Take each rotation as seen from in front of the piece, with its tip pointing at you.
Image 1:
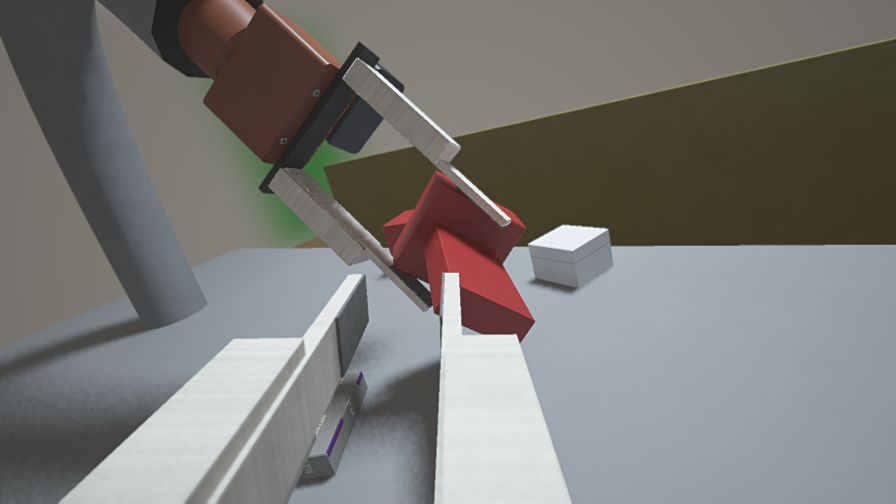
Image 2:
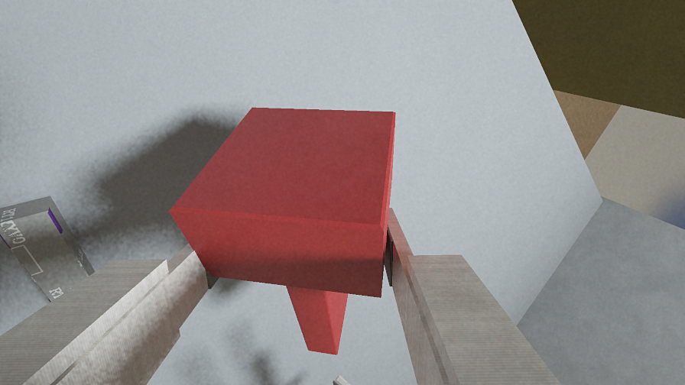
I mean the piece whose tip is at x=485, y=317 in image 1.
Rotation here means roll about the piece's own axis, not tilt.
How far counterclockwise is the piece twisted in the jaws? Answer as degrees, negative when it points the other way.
10.1
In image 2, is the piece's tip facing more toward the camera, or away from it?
away
